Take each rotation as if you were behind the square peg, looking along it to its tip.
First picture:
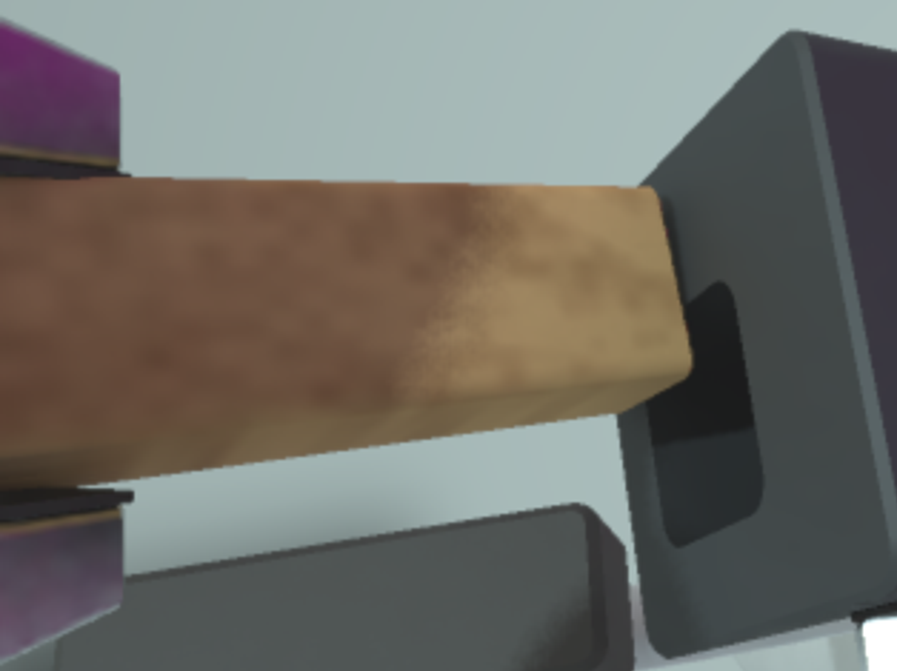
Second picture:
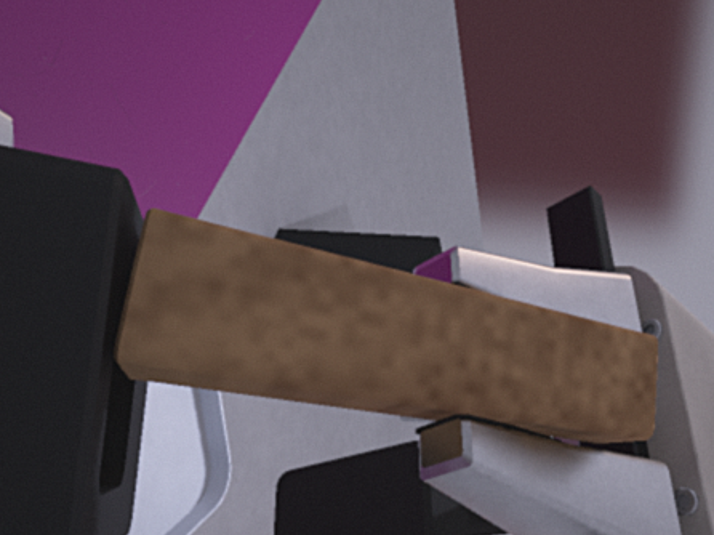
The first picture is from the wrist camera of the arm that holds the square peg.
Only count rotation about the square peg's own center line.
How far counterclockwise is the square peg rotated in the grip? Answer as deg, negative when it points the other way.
15
